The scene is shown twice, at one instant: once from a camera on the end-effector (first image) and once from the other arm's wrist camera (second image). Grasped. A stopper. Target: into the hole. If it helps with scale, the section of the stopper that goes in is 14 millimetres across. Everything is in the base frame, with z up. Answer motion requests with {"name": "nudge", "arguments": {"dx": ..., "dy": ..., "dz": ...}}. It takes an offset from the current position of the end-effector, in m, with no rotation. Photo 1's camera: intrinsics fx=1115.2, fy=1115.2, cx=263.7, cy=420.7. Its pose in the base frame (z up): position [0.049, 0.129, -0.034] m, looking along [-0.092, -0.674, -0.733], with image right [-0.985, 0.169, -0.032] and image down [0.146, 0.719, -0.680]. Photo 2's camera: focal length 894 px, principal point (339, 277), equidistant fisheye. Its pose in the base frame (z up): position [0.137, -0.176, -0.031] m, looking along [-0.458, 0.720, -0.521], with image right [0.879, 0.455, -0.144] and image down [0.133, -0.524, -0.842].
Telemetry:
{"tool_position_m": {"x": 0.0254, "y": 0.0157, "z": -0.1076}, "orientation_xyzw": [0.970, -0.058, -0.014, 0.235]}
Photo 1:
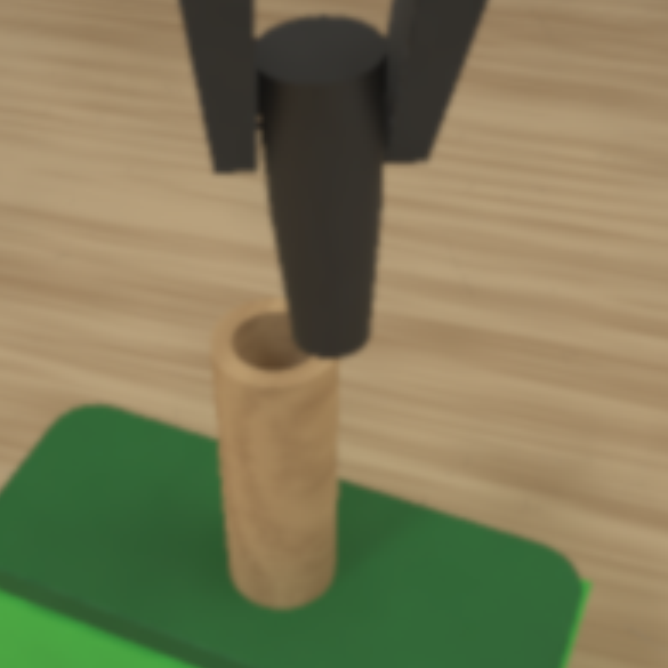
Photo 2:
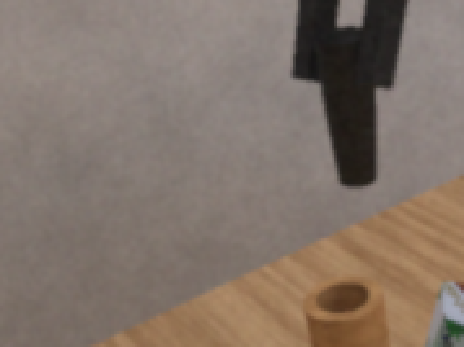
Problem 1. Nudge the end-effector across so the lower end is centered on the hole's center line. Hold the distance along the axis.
{"name": "nudge", "arguments": {"dx": 0.0040, "dy": -0.0245, "dz": 0.0000}}
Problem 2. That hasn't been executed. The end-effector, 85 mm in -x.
{"name": "nudge", "arguments": {"dx": -0.0850, "dy": 0.0000, "dz": 0.0000}}
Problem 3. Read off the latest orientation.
[0.970, -0.058, -0.014, 0.235]
